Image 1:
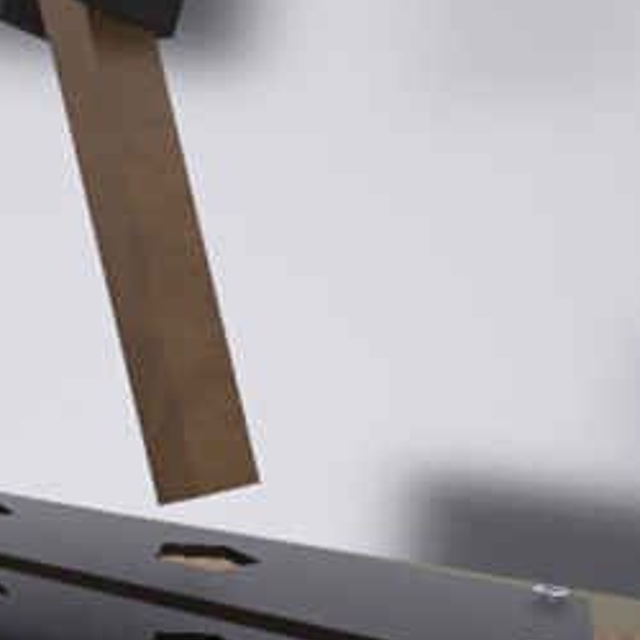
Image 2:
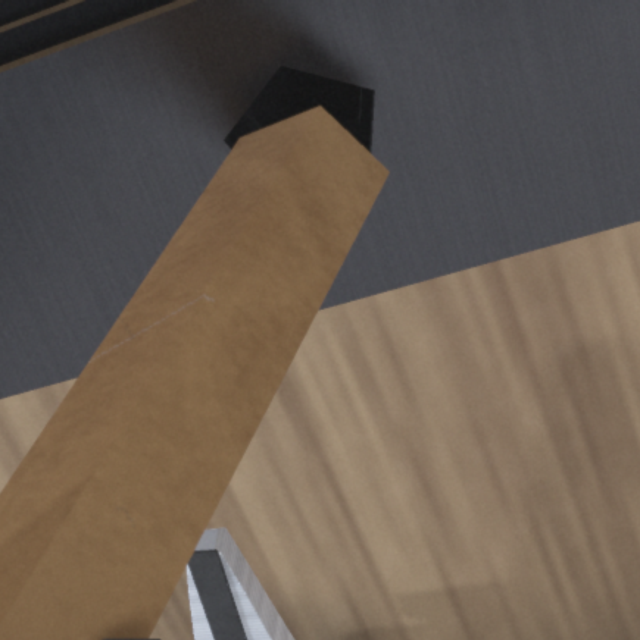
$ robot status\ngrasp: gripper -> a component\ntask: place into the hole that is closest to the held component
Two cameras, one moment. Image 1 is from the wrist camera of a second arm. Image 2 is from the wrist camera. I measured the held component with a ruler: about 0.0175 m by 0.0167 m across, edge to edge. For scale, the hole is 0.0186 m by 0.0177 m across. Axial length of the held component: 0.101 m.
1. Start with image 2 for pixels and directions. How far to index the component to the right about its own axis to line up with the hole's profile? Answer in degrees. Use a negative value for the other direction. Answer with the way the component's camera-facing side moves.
-24

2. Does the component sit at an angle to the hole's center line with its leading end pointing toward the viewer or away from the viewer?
toward

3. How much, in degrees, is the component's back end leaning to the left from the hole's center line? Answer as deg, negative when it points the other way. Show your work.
Leading end at x=310, y=175
50 mm back along its center line: x=146, y=454
If it were straight, that would be at x=334, y=428
The difference has a component of 192.7 px to the left
At about 11.39 px/mm, that's 192.7 / 11.39 = 16.9 mm
Its back end leans asin(16.9 / 50) = 20° that way, so its leading end points to the right
So: 20

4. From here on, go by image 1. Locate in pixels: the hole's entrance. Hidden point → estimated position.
x=205, y=555

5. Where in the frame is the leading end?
x=211, y=494

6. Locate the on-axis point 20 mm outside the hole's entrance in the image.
x=216, y=437

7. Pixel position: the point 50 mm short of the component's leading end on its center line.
x=143, y=203

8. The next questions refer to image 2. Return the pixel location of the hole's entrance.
x=305, y=137

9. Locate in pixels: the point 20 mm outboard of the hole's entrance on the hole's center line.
x=312, y=212

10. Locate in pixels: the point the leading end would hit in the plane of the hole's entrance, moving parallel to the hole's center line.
x=306, y=137

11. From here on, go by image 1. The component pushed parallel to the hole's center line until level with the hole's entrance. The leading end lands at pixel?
x=205, y=555

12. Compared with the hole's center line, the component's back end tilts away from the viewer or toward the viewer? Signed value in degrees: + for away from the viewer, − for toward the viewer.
8
